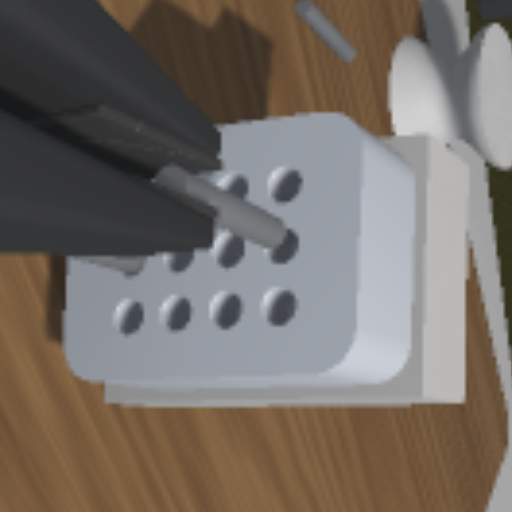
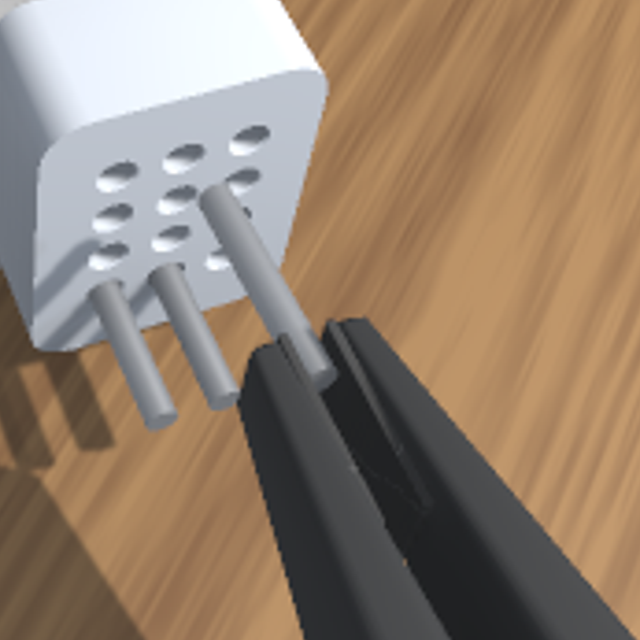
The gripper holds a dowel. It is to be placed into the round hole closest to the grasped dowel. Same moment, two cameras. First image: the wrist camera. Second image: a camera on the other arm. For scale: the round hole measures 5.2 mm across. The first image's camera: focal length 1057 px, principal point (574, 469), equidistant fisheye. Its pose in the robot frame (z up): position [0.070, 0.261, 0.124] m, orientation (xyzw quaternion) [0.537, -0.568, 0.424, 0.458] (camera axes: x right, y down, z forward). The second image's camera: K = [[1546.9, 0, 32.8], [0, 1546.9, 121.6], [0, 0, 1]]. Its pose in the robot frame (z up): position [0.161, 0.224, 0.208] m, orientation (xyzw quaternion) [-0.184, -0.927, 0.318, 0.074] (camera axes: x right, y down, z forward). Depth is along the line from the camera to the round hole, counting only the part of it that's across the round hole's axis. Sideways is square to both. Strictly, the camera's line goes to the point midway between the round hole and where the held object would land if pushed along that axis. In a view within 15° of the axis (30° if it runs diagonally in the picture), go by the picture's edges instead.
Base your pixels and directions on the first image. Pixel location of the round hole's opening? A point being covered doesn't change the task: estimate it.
(281, 244)

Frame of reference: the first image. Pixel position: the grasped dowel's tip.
(271, 232)

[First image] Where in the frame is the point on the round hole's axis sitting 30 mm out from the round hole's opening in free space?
(167, 200)

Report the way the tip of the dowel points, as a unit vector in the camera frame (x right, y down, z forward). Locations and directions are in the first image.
[0.15, -0.01, 0.99]

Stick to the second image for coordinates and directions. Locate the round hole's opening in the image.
(184, 158)

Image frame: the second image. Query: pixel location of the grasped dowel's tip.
(214, 196)

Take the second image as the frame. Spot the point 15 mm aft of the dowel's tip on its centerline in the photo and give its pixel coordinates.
(266, 288)

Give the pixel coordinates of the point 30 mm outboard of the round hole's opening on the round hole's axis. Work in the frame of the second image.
(282, 351)

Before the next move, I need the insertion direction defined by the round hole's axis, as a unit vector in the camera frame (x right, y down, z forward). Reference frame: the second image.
[-0.33, -0.75, 0.58]

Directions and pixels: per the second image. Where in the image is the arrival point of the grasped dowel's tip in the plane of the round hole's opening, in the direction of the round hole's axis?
(187, 143)

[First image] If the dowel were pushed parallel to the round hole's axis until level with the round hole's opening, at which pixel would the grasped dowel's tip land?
(299, 244)

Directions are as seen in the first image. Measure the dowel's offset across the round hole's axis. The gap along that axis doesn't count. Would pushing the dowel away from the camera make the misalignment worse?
No

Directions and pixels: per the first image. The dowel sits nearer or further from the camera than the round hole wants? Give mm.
Nearer, 2.9 mm.

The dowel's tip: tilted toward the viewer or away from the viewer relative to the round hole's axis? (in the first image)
away

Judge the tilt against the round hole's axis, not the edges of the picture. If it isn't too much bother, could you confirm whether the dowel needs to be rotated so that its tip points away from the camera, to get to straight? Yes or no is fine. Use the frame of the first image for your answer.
No
